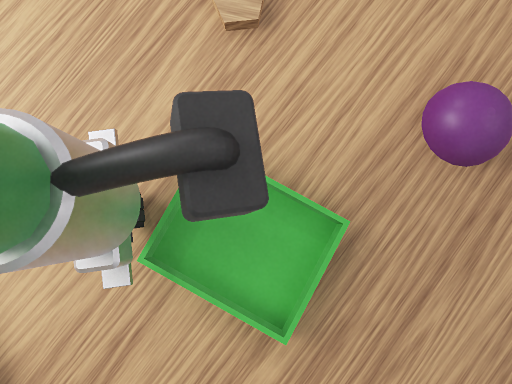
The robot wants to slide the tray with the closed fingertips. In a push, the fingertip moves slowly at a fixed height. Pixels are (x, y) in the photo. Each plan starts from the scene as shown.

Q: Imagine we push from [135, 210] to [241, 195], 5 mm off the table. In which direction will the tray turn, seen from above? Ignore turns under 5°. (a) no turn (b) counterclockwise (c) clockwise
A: c

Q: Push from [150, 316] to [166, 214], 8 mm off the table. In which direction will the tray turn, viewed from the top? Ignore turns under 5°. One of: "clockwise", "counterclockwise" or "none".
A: clockwise

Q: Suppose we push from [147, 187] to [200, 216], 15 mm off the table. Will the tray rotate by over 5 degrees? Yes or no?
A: No

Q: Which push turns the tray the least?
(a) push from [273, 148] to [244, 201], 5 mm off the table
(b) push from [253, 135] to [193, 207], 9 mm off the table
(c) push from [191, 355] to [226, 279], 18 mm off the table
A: (c)

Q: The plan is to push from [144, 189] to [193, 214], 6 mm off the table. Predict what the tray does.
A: It slides along with almost no turn.

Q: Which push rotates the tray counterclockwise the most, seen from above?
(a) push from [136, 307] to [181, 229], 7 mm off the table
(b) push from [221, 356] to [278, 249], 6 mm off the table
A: (b)
